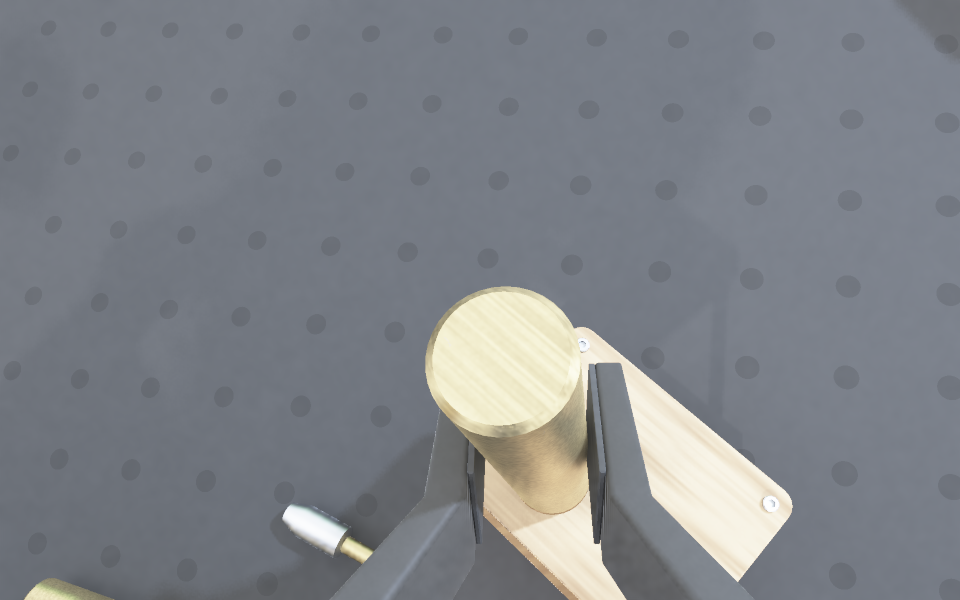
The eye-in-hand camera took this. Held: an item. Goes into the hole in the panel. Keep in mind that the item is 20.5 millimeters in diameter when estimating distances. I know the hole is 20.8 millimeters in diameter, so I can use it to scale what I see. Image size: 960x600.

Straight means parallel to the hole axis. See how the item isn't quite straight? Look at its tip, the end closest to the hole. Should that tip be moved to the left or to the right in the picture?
Left

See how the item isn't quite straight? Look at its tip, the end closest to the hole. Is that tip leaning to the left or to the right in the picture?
Right
